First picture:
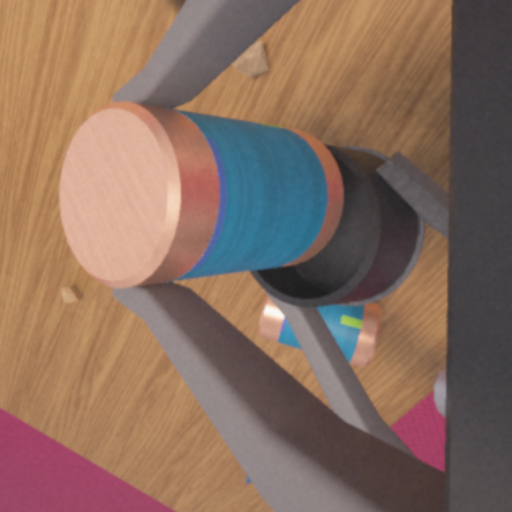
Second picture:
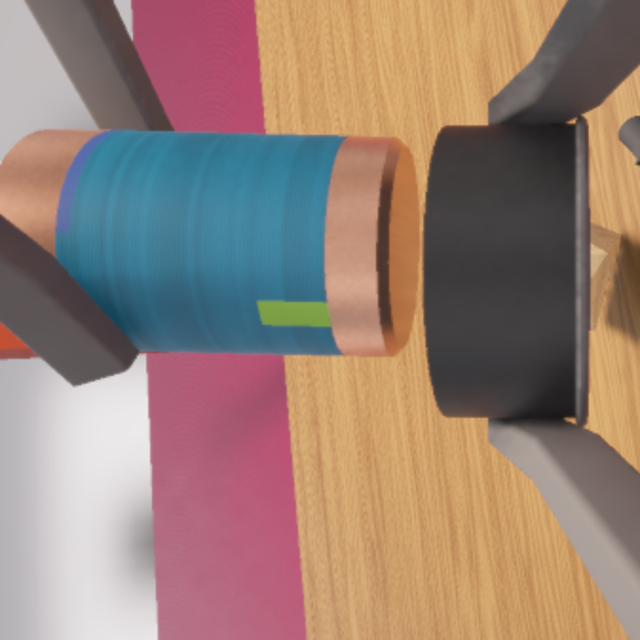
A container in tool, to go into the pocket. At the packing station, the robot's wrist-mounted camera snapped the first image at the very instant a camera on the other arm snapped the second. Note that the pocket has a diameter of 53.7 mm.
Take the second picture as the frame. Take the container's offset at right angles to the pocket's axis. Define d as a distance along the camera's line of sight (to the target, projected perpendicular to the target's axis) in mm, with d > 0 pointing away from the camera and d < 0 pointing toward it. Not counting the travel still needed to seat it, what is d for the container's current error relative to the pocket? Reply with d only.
8

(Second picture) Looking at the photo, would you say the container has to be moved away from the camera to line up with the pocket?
No

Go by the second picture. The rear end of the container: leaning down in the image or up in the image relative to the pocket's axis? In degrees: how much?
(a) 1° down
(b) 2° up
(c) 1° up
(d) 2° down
b

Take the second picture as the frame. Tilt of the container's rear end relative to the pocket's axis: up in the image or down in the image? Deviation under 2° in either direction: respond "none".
none

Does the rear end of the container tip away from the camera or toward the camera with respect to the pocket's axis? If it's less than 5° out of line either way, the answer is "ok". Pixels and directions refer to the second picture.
ok

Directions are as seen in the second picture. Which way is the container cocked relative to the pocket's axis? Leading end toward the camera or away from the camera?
Away

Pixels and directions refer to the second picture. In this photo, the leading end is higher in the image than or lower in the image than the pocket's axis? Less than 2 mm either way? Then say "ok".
Higher

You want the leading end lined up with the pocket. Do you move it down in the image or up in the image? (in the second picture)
Down
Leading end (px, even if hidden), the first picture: (281, 197)
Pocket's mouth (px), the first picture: (300, 224)
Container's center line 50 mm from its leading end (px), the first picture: (182, 196)
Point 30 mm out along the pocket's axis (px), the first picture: (245, 223)
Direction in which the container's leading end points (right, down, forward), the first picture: [0.75, -0.02, 0.66]
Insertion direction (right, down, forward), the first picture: [0.79, 0.02, 0.61]
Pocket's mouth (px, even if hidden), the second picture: (450, 271)
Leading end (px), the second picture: (406, 248)
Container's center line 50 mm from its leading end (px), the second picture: (178, 242)
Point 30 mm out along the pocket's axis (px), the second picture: (309, 271)
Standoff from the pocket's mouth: 11 mm
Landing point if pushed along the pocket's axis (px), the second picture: (456, 248)
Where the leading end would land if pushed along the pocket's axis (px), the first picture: (300, 198)
